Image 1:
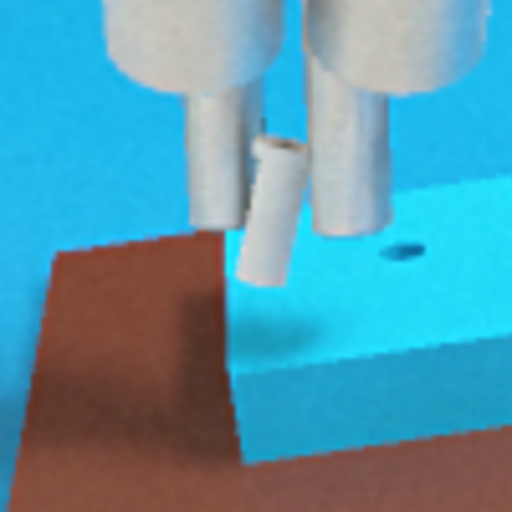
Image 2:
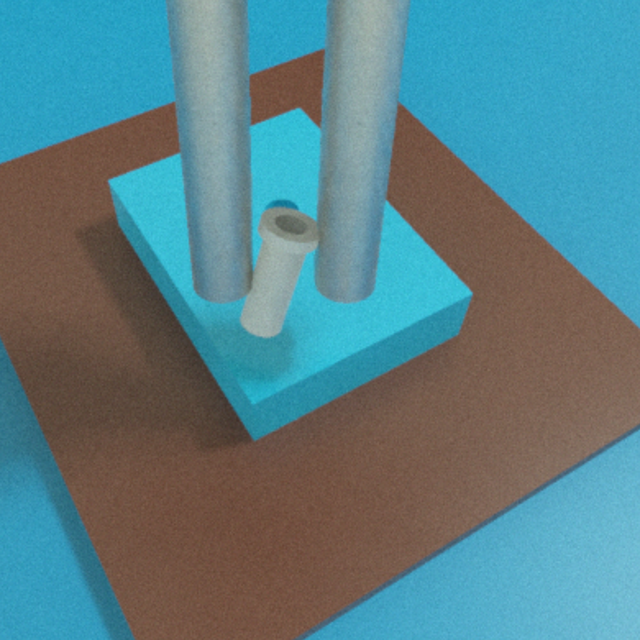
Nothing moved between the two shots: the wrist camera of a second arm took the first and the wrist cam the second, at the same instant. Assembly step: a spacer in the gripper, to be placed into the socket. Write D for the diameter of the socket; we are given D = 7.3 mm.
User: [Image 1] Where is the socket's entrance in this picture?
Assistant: [402, 251]

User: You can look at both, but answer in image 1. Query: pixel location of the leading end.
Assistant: [260, 279]

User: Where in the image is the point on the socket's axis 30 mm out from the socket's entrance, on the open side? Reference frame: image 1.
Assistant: [377, 67]

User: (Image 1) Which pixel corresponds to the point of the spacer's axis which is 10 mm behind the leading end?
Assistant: [275, 212]

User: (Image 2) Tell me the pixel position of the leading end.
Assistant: [261, 323]

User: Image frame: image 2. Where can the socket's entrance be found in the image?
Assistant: [281, 211]

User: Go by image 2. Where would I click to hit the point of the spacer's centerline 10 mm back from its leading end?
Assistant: [275, 275]

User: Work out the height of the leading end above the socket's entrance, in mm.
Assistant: 10.4

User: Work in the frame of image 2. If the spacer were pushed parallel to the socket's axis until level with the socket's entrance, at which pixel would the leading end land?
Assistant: [261, 356]

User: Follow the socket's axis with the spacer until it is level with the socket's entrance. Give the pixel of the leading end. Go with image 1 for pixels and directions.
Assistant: [271, 347]

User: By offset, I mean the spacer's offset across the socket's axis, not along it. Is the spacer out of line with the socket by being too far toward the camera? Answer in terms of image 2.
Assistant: Yes

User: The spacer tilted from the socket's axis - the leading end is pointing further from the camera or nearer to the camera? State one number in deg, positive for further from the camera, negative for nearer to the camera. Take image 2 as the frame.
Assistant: -16

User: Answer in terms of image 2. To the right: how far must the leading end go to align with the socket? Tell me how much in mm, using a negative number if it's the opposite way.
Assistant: 3.8

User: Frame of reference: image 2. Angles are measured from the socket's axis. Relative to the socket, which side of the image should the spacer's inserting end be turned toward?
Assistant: Right

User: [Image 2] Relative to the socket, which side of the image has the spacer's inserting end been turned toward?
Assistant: Left

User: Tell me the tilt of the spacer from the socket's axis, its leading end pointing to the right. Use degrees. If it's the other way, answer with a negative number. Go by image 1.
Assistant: -20
